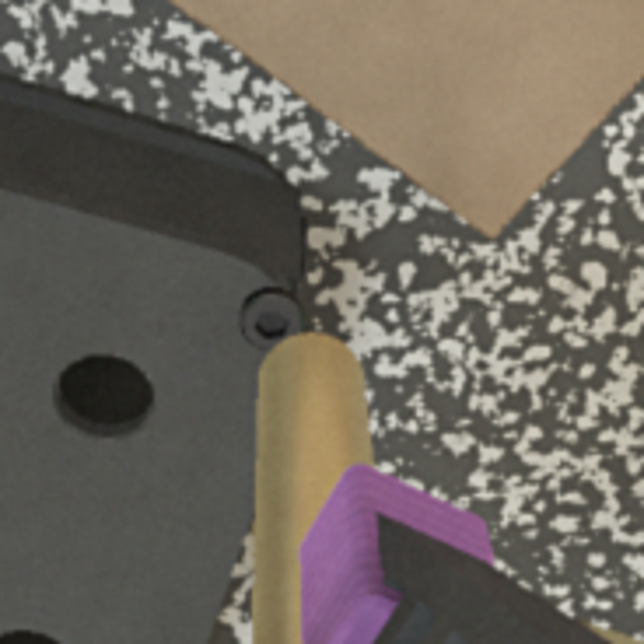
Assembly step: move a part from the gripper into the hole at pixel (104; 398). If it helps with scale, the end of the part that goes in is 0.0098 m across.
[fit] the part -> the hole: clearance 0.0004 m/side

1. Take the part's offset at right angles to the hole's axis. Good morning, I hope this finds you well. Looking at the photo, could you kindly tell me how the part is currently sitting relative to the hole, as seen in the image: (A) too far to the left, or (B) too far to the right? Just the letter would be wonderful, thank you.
B
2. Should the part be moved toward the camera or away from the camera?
away from the camera
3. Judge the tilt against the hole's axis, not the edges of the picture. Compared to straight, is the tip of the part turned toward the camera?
No
